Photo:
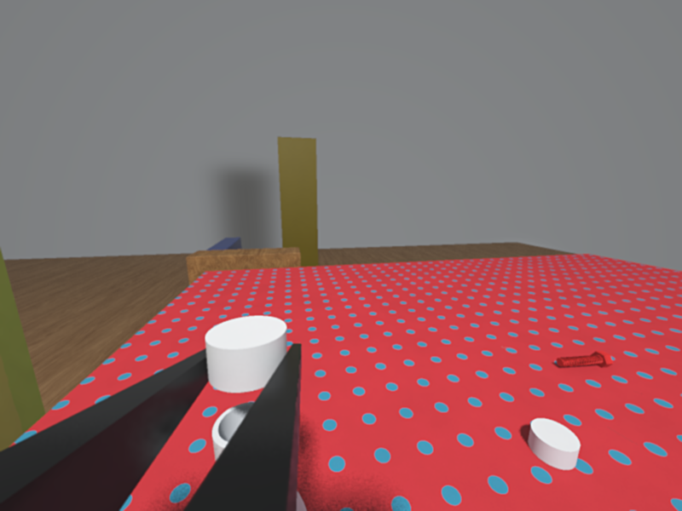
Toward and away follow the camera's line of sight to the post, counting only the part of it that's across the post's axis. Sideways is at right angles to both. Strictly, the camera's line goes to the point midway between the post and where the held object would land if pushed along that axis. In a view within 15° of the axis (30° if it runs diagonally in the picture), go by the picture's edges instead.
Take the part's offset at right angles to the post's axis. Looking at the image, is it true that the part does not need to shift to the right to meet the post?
Yes

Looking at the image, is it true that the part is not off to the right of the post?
No

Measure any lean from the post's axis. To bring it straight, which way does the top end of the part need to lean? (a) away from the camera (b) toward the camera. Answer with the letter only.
b

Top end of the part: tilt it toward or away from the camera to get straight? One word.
toward

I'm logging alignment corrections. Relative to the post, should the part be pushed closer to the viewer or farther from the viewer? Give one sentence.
It should be pushed closer to the viewer.

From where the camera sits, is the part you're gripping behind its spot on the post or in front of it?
Behind

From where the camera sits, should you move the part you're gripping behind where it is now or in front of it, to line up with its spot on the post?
In front
